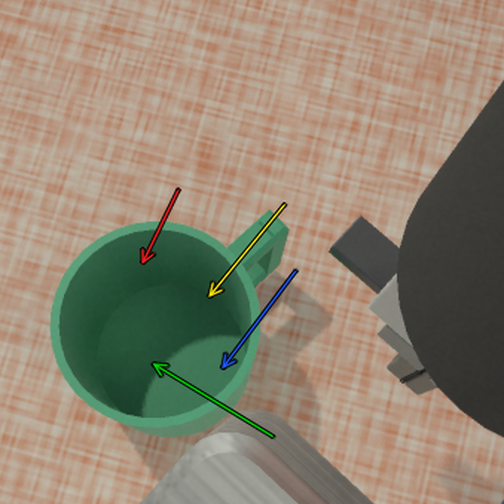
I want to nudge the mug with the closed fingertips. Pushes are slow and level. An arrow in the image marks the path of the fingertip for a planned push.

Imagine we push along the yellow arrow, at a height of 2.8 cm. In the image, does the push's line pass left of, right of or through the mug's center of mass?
Through it

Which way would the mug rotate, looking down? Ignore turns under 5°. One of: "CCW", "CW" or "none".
none
